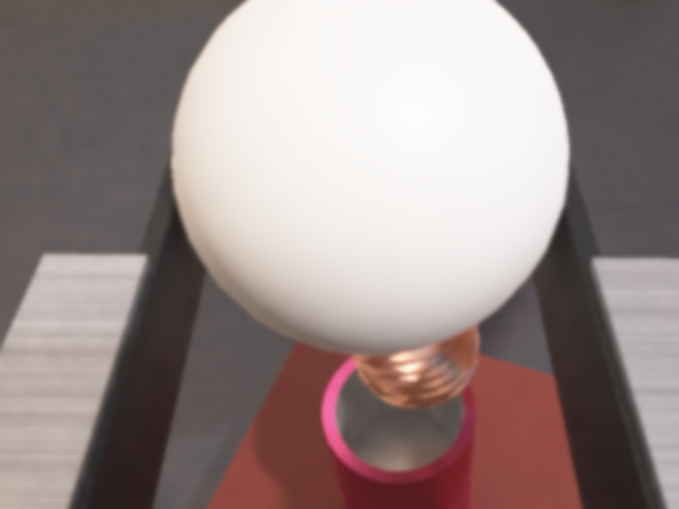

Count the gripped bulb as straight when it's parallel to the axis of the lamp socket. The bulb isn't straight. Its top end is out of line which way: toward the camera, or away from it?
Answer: toward
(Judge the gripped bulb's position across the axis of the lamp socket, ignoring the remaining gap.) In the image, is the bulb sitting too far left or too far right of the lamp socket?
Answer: Right
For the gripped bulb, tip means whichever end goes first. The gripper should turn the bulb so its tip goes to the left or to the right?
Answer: So the tip goes to the left.
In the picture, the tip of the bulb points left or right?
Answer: right
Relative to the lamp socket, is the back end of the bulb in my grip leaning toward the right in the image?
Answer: No
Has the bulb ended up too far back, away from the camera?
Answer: Yes
